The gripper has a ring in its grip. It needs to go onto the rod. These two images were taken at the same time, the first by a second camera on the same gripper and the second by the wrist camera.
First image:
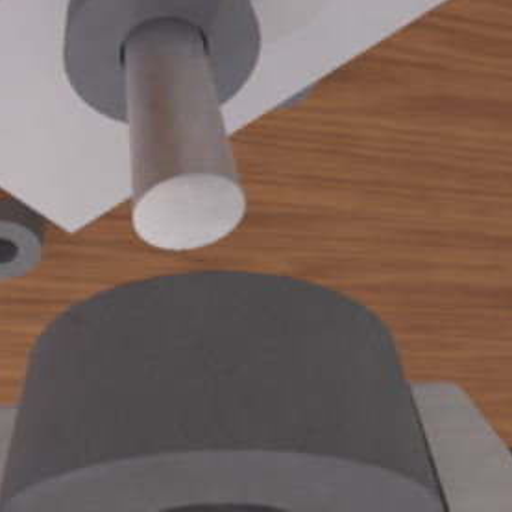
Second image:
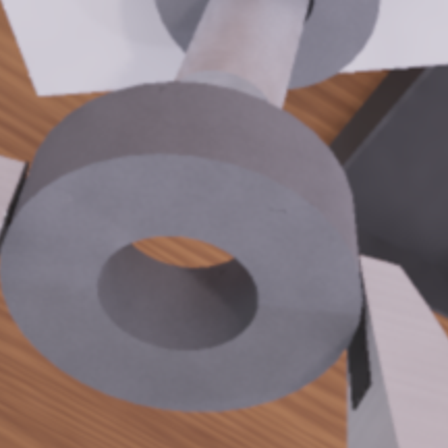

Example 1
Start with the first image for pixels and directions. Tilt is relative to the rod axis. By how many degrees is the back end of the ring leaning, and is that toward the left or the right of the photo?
8°, toward the left.
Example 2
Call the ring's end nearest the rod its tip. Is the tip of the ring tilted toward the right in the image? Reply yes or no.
yes
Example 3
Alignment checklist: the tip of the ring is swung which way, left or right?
right
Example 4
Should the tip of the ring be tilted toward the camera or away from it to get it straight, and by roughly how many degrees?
Away from the camera, 2°
